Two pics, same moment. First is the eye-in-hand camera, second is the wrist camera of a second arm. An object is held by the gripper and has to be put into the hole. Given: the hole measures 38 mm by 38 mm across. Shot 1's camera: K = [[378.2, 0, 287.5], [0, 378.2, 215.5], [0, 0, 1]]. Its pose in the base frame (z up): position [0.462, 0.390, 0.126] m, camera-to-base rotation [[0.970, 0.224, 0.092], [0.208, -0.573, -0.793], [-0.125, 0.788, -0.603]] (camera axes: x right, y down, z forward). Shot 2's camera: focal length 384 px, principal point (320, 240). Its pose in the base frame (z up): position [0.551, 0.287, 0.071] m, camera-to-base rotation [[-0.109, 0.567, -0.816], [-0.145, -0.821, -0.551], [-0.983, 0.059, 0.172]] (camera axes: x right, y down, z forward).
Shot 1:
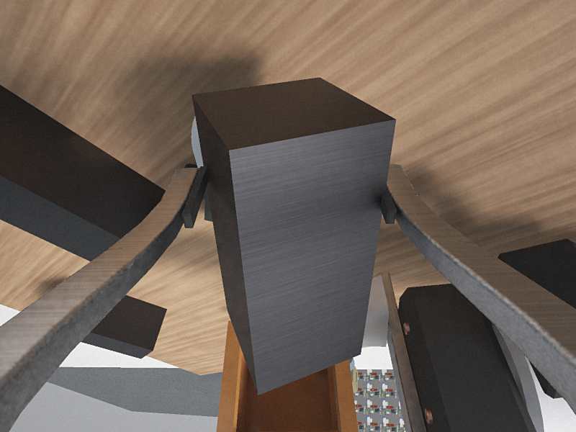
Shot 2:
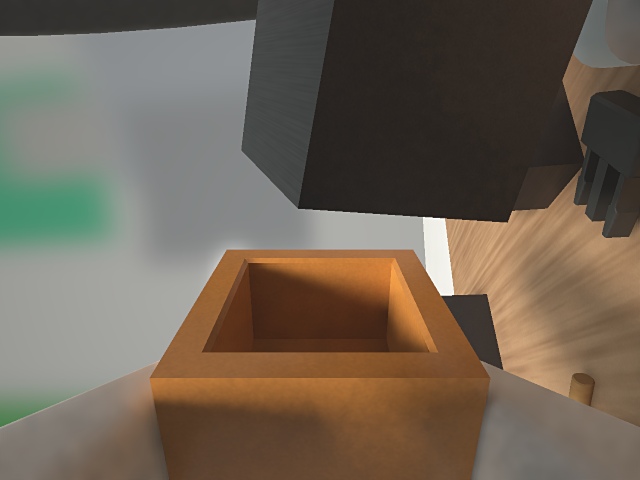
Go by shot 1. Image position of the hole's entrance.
(286, 378)
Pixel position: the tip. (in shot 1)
(289, 331)
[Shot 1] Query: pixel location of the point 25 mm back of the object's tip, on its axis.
(288, 282)
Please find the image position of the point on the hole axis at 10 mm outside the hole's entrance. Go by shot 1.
(286, 368)
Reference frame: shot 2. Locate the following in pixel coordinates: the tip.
(359, 182)
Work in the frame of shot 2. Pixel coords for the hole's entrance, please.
(320, 294)
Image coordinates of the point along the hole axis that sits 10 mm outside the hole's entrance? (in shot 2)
(320, 252)
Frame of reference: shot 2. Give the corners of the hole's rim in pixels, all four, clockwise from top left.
(247, 259), (392, 259), (430, 349), (209, 349)
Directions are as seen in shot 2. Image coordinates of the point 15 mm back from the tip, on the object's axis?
(378, 99)
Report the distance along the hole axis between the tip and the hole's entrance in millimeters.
25.1 mm
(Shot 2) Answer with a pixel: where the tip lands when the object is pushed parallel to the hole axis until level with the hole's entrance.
(355, 299)
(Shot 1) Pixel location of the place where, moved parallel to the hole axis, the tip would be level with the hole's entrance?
(290, 359)
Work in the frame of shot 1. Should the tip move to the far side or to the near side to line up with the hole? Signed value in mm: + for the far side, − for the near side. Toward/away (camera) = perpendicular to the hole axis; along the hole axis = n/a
-7.4
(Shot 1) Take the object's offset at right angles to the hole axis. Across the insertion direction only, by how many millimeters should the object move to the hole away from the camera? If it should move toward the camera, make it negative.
-7.4 mm
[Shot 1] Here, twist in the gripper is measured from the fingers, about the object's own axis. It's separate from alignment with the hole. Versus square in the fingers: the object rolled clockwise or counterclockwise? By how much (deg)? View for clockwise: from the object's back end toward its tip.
22 degrees counterclockwise
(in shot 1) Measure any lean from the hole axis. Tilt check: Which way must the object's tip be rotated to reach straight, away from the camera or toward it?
The tip must be rotated 11° away from the camera.
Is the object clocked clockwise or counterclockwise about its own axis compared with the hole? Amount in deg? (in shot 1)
22 degrees counterclockwise
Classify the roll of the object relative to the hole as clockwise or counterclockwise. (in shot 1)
Counterclockwise
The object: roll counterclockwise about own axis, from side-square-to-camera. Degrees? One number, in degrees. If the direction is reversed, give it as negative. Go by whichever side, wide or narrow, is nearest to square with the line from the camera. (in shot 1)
+21
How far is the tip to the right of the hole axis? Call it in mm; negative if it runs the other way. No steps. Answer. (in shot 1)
+2.1
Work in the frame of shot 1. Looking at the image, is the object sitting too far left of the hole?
No
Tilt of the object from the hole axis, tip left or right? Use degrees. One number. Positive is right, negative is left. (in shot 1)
0
